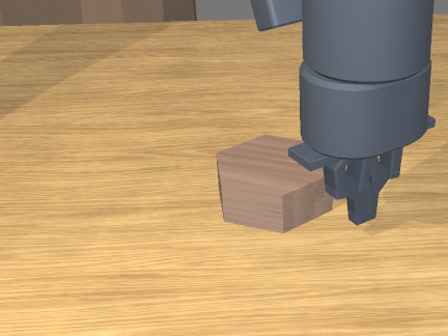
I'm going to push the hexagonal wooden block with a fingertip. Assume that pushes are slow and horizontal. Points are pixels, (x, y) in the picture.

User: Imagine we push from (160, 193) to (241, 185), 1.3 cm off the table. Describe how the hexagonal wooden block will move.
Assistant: It slides along with almost no turn.
